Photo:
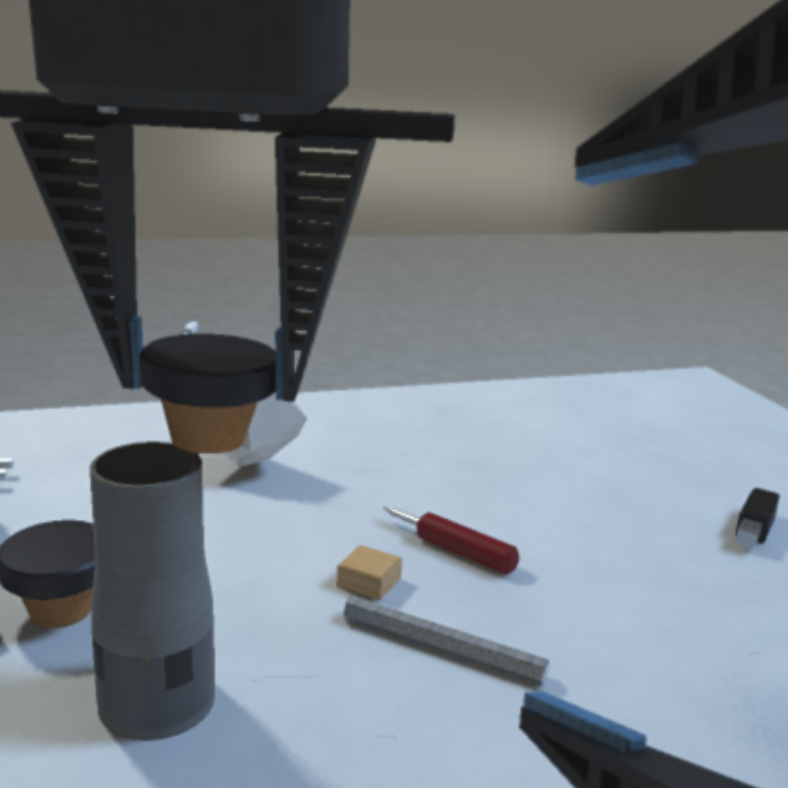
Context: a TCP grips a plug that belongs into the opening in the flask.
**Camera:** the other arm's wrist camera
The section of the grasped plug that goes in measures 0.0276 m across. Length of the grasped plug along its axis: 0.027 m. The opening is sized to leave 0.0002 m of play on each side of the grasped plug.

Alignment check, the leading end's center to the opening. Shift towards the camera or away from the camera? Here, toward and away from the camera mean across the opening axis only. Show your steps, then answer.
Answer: Leading end at [207, 439], opening at [146, 462]
Gap along the axis ≈ 4.4 mm
Pushed straight in, it lands at [208, 453]
Its miss has a component of 6.2 px away from the camera
Scale that way ≈ 1.46 px/mm
Offset = 6.2 / 1.46 = 4.2 mm
So: towards
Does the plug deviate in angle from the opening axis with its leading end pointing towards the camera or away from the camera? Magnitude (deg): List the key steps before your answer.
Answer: If it were straight, the plug would be seen about 66° from end-on
It's seen about 68° from end-on
Its back end leans 68 - 66 = 2° away from the camera, so its leading end points towards the camera
So: towards, 2 degrees
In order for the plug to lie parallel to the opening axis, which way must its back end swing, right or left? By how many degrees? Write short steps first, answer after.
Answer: Leading end at [207, 439]
20 mm back along its center line: [210, 374]
If it were straight, that would be at [206, 374]
The difference has a component of 4.1 px right
At about 3.59 px/mm, that's 4.1 / 3.59 = 1.1 mm
Its back end leans asin(1.1 / 20) = 3° that way, so its leading end points left
So: left, 3 degrees
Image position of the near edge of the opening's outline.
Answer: [145, 484]
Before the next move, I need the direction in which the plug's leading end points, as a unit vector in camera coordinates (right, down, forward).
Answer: [-0.10, 0.95, 0.30]
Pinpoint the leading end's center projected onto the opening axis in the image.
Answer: [145, 448]
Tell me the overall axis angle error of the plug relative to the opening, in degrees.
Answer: 3 degrees
